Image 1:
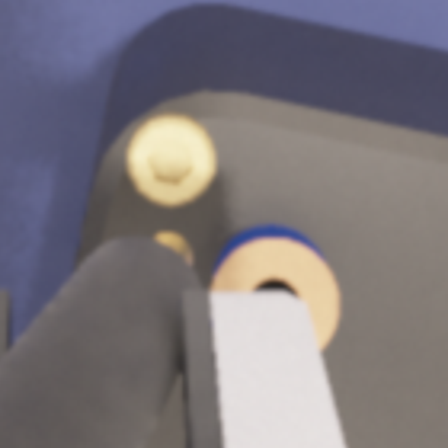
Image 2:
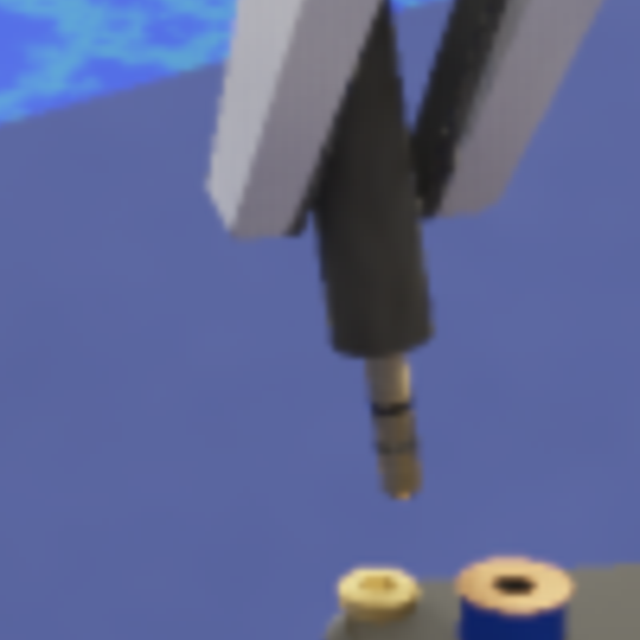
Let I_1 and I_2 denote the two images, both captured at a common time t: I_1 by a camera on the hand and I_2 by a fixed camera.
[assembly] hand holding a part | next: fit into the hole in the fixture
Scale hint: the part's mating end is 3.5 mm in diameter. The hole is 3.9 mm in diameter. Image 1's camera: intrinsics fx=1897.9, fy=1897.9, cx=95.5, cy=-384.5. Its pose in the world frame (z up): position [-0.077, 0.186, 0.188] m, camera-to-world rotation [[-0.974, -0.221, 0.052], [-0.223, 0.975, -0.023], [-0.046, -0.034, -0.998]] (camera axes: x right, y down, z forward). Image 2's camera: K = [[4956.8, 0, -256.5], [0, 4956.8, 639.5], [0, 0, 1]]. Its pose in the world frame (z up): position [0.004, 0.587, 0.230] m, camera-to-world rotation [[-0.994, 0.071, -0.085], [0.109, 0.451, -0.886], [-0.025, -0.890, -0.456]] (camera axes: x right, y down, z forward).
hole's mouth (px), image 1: [274, 303]
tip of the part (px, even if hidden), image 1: [168, 257]
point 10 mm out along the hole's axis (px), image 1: [281, 351]
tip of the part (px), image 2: [403, 492]
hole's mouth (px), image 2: [514, 585]
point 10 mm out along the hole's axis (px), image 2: [519, 476]
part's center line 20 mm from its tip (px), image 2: [373, 268]
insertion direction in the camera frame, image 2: [0.02, 0.89, 0.46]
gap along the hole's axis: 7.5 mm
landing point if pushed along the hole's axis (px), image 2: [400, 573]
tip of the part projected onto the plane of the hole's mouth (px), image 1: [169, 227]

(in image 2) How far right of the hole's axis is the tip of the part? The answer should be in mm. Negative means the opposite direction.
-9.4

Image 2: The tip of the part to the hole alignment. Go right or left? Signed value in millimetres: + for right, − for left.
9.4

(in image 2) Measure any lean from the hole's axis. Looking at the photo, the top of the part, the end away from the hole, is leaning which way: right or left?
left

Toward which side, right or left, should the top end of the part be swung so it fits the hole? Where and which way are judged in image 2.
right

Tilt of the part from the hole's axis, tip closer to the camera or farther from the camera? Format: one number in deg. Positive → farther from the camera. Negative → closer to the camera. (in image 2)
-1

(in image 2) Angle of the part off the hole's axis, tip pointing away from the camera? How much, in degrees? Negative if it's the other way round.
-1

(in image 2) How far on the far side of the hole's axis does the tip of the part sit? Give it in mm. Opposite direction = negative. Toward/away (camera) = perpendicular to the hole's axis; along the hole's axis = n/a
1.3

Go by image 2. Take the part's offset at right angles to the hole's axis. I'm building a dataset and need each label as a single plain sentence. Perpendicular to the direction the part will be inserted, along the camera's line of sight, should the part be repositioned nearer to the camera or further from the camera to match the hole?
It should be repositioned nearer to the camera.
